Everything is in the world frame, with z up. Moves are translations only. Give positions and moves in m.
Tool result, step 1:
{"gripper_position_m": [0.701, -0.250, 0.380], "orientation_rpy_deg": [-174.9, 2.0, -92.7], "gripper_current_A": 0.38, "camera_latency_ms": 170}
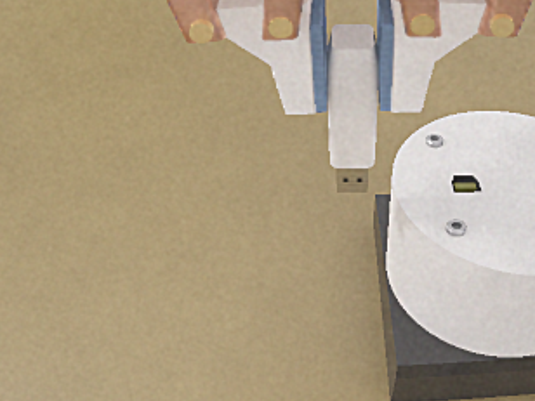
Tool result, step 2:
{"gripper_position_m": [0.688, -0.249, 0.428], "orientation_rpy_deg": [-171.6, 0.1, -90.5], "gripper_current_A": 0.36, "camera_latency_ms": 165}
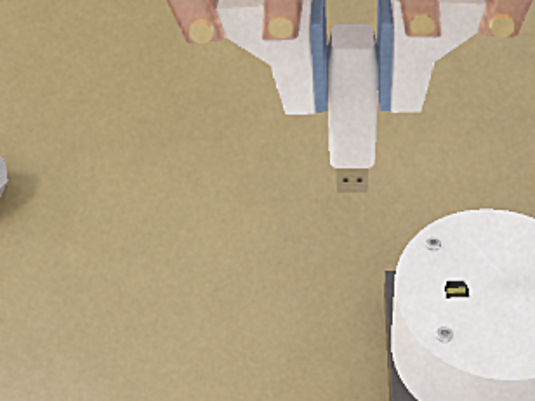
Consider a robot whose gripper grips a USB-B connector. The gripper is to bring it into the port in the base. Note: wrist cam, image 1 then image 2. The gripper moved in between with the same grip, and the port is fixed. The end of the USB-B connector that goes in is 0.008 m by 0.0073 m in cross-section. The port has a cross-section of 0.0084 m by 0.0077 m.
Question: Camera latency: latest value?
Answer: 165 ms
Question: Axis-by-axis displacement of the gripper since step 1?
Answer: [-0.013, 0.001, 0.048]
